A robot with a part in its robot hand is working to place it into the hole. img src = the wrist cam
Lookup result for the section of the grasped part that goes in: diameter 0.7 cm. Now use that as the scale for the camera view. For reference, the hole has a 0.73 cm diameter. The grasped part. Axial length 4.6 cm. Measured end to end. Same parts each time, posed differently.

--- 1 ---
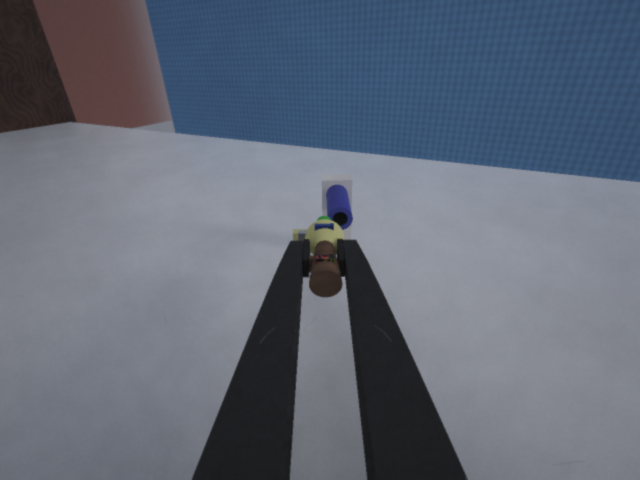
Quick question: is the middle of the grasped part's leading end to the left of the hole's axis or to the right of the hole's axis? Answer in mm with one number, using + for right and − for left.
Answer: -7.6
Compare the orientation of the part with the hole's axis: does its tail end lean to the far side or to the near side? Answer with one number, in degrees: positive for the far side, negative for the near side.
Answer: 1
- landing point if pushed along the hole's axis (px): (323, 220)
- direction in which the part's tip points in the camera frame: [0.00, -0.50, 0.86]

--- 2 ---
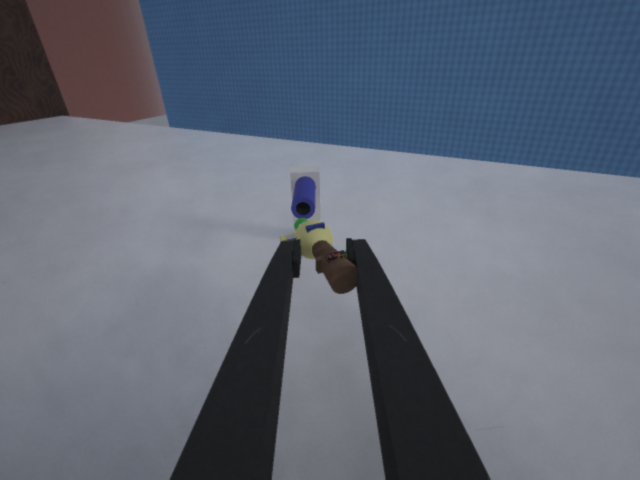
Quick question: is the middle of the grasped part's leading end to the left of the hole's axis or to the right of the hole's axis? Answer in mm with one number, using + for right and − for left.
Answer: -0.2
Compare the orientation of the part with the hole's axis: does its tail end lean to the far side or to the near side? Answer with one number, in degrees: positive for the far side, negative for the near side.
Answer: -3
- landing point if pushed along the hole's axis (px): (302, 211)
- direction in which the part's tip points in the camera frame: [-0.38, -0.45, 0.81]

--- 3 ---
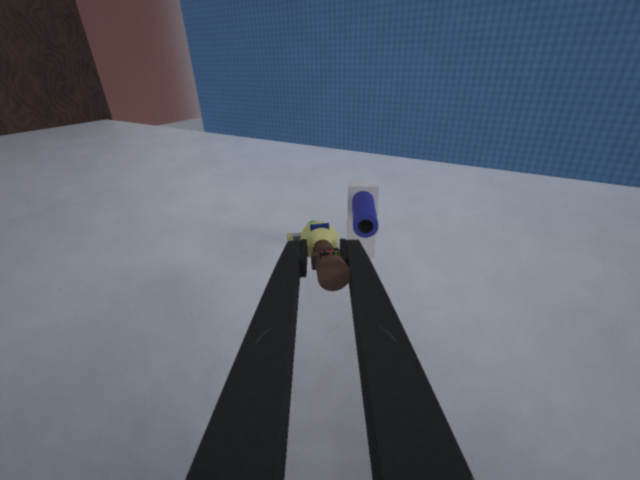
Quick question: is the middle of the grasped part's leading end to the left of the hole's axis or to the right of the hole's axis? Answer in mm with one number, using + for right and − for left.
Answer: -24.3
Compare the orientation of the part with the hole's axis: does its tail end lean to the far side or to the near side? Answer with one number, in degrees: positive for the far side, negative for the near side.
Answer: -6
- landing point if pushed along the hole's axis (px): (313, 225)
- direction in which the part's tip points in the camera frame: [-0.17, -0.39, 0.90]

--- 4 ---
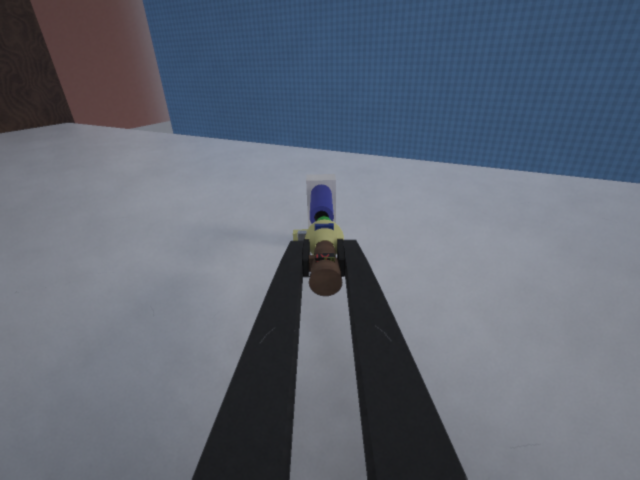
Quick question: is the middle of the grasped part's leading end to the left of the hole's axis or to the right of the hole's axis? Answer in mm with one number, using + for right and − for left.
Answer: 1.1
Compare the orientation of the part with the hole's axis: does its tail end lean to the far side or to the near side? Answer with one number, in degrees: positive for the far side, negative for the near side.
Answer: 0
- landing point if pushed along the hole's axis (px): (323, 215)
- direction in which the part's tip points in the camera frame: [0.00, -0.48, 0.87]

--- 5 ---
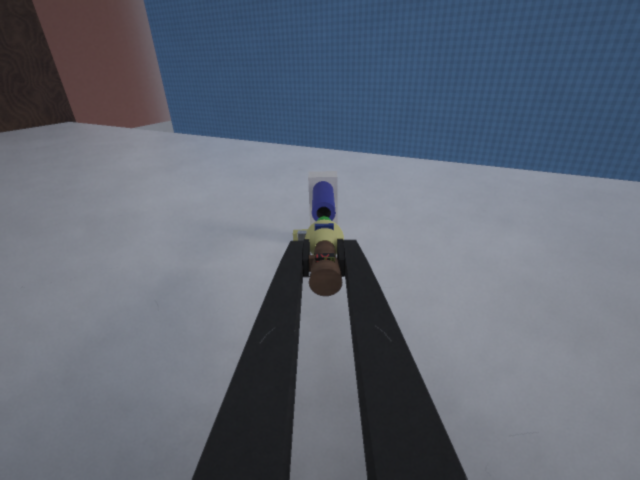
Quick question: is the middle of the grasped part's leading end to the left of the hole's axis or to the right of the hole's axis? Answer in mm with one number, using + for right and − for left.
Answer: 0.0
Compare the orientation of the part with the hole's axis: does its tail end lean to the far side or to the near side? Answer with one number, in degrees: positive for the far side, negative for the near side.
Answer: 0
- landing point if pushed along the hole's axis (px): (323, 213)
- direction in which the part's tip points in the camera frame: [0.00, -0.48, 0.87]

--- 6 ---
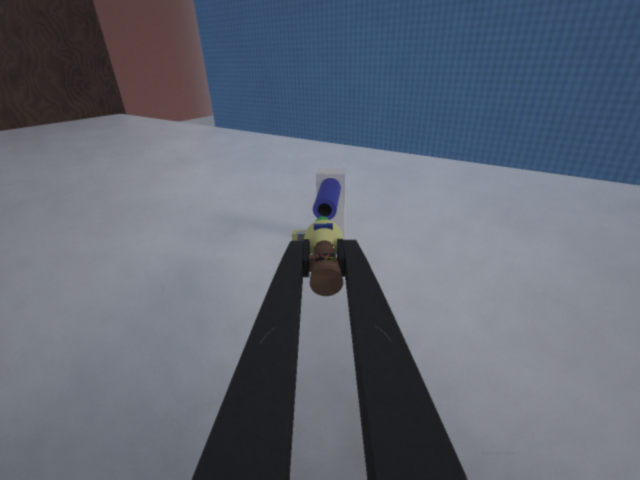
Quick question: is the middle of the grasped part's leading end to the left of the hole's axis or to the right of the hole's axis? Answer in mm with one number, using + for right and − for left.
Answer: 0.6
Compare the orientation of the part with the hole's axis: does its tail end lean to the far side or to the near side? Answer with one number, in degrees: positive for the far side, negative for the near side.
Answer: -3
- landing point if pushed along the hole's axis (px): (325, 212)
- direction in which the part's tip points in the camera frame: [-0.03, -0.48, 0.88]

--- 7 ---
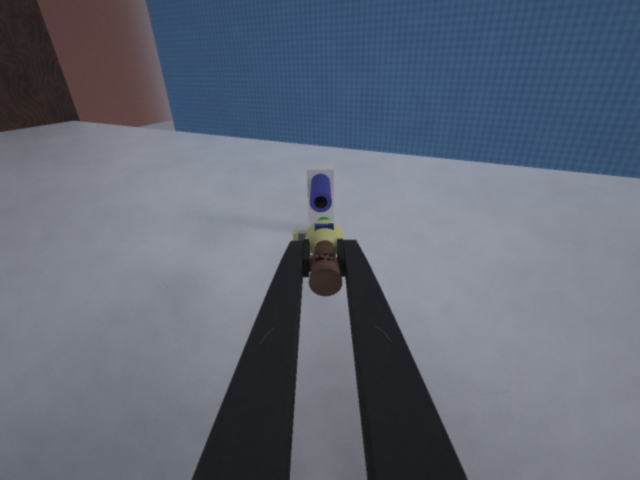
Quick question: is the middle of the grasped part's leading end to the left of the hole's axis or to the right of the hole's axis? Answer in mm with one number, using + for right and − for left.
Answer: 1.4
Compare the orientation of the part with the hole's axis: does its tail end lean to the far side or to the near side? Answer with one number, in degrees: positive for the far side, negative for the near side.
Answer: 0
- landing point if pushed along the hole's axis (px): (323, 201)
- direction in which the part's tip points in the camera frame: [0.00, -0.48, 0.87]

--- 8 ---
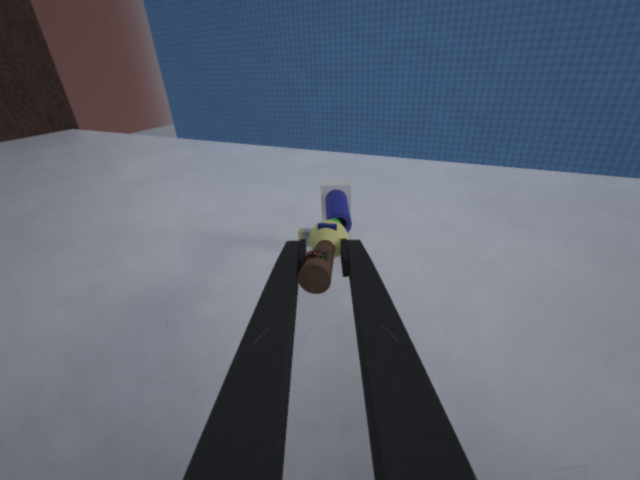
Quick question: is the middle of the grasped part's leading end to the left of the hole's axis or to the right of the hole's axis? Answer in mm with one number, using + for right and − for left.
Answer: -2.4
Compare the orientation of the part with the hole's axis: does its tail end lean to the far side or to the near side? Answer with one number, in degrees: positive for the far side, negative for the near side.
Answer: -3
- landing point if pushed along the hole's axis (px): (333, 223)
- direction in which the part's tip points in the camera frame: [0.18, -0.45, 0.88]
